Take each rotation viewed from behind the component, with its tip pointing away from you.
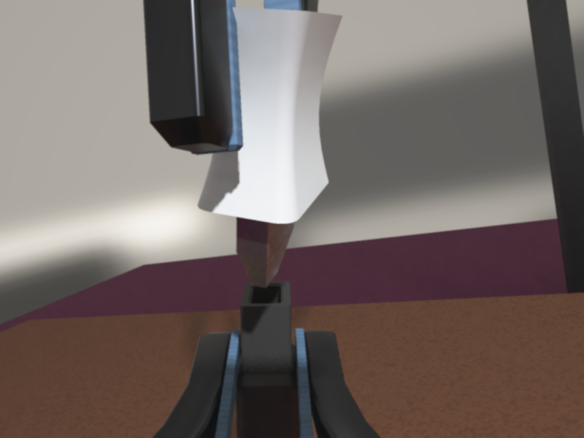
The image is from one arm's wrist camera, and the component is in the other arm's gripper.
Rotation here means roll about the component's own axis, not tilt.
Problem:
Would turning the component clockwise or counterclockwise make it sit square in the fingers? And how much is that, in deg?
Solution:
Clockwise, 2°
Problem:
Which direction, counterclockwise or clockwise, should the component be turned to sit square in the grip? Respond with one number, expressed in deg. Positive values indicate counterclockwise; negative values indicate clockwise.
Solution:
-2
